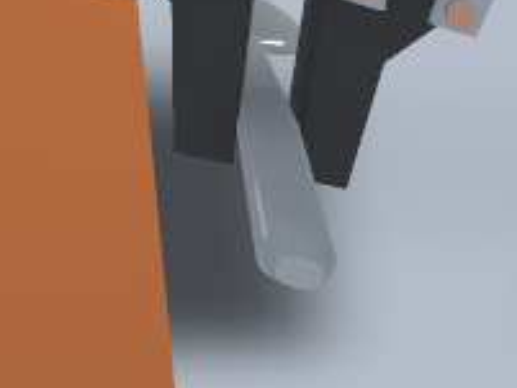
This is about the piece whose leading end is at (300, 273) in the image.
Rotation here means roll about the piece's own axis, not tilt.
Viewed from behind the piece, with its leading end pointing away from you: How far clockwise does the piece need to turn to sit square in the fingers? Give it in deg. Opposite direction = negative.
5
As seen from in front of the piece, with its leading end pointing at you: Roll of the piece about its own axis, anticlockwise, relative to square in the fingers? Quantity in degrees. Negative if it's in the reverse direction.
-5
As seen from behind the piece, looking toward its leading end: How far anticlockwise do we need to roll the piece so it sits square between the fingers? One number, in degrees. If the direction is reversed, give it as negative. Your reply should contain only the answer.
-5
